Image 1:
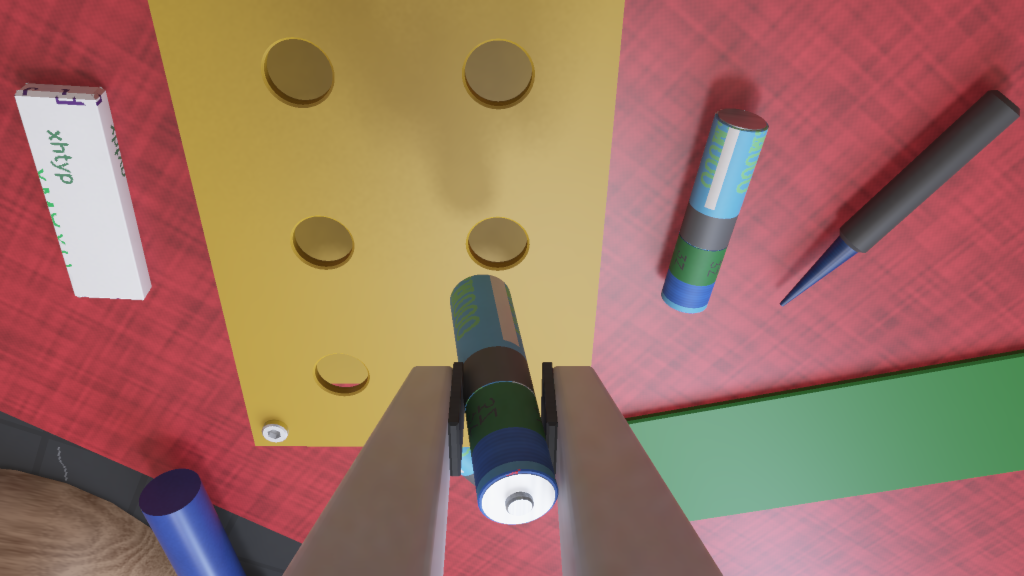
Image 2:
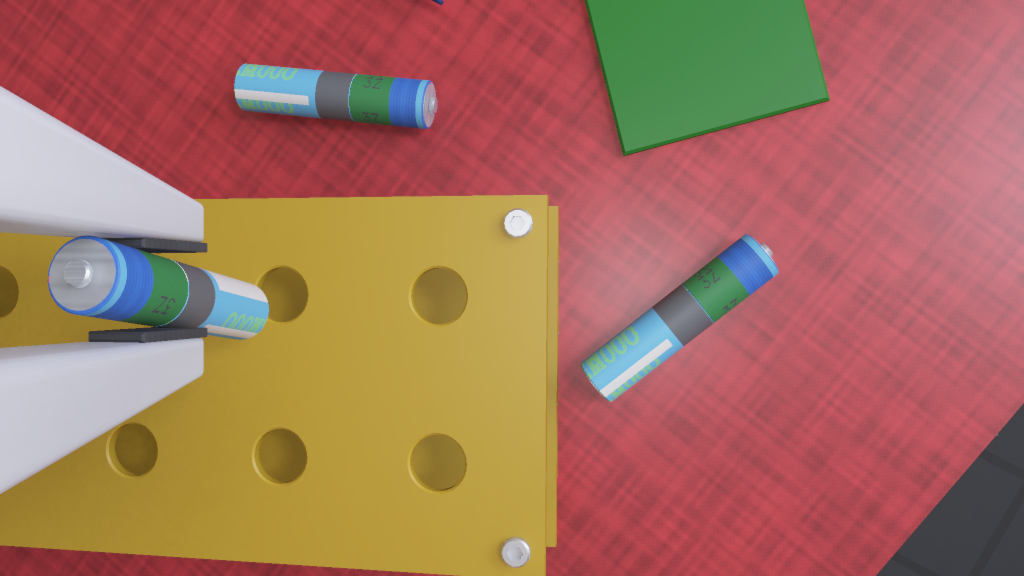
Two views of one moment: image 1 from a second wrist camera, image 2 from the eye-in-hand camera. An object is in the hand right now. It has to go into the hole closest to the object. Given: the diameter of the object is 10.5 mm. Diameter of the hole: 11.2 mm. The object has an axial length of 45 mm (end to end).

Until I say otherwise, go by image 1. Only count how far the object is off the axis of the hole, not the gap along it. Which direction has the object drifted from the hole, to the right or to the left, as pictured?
It has drifted to the left.
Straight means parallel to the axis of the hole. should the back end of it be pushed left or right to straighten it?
left
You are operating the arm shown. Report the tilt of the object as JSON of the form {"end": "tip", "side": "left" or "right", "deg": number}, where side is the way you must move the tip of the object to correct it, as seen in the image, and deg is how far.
{"end": "tip", "side": "right", "deg": 8}
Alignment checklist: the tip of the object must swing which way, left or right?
right
